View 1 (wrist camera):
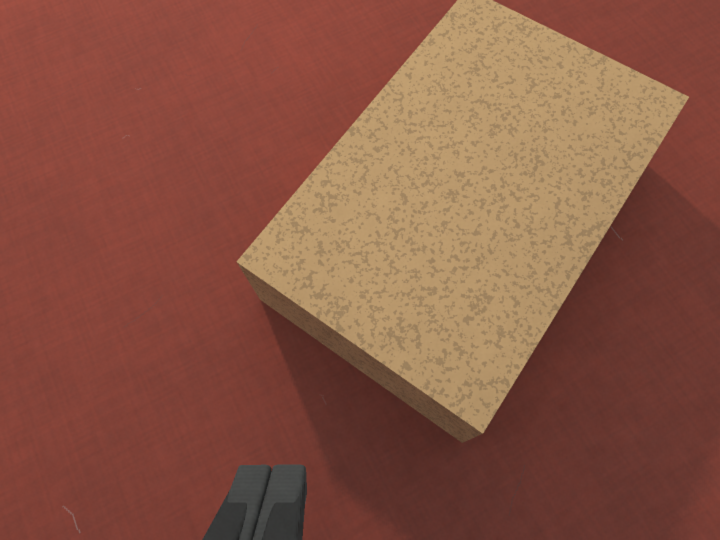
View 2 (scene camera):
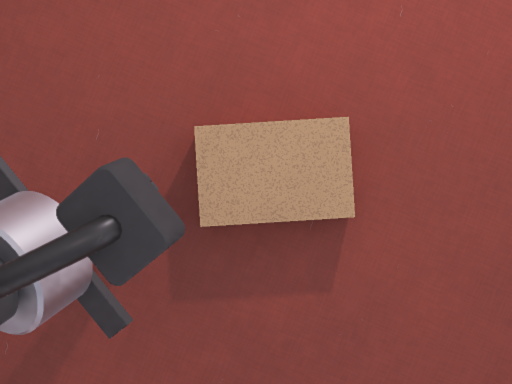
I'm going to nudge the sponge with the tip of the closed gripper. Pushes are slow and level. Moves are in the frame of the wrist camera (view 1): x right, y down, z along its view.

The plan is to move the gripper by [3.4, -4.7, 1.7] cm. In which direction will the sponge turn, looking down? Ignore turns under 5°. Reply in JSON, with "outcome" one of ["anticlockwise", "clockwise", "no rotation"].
{"outcome": "no rotation"}
